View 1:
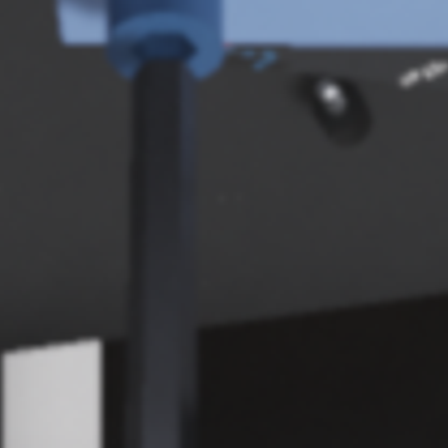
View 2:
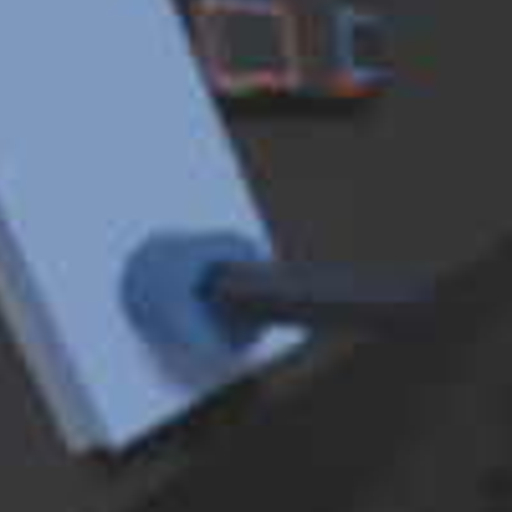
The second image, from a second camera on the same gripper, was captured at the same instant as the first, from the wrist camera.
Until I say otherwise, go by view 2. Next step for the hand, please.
It's lined up and straight, so push it straight in.
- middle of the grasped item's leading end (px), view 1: (164, 72)
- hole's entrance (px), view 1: (164, 50)
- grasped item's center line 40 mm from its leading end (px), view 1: (160, 390)
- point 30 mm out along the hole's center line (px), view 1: (162, 283)
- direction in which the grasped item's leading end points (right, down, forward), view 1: [0.01, -0.98, 0.22]
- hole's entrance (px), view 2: (225, 292)
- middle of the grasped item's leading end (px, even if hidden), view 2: (240, 293)
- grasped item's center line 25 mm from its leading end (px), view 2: (379, 303)
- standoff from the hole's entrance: 2.8 mm
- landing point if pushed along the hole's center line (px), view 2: (226, 292)
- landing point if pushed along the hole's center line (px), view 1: (164, 51)
